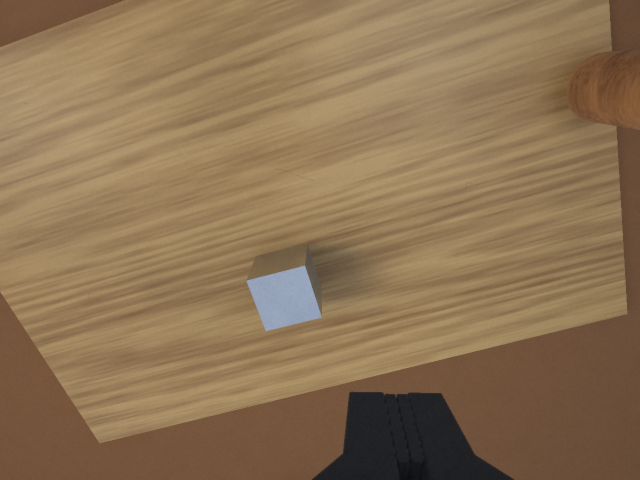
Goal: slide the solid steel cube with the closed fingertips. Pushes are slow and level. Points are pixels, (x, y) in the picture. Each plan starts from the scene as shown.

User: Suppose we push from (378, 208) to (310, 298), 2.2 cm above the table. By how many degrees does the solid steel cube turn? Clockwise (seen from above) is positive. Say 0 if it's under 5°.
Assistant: 16

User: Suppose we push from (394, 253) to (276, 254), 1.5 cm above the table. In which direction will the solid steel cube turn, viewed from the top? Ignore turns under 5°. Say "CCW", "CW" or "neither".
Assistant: CCW
